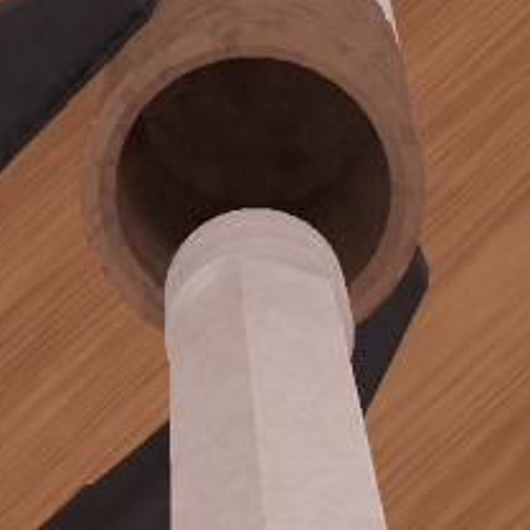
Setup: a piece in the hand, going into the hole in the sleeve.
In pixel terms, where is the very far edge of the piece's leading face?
(252, 358)

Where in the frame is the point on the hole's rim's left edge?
(113, 191)

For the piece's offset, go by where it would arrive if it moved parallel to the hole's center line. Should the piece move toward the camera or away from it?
toward

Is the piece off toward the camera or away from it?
away

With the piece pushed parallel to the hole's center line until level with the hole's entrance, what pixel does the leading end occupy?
(255, 266)

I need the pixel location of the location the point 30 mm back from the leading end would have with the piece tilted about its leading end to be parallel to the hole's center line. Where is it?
(248, 479)

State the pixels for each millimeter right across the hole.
16.0

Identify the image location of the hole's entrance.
(253, 196)

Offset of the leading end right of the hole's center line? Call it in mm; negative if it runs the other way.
0

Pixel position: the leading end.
(254, 289)

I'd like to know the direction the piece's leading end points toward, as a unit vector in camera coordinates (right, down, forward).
[-0.06, -0.34, 0.94]

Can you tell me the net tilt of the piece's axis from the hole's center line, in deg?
3°
